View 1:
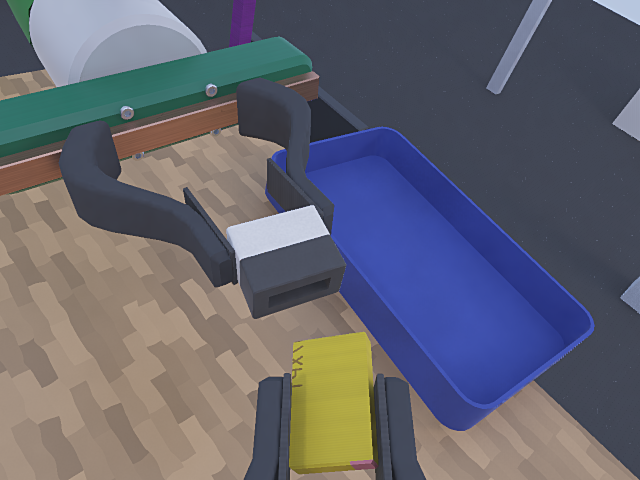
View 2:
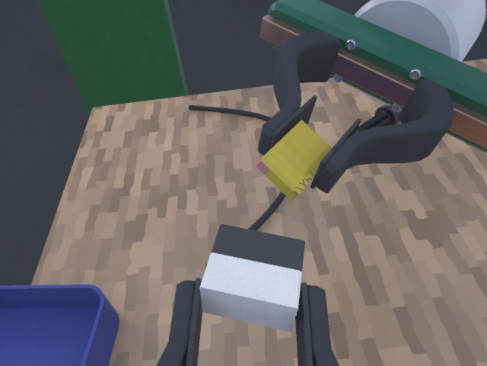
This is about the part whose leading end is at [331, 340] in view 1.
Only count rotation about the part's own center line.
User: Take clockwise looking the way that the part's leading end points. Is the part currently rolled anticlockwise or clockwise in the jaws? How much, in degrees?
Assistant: 18 degrees anticlockwise
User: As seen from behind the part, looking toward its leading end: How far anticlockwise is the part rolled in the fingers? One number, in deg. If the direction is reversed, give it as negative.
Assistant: 18
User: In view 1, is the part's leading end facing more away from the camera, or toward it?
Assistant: Away
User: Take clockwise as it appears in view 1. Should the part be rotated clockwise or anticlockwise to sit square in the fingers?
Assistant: Clockwise
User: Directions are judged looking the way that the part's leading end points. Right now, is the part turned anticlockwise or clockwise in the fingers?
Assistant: Anticlockwise
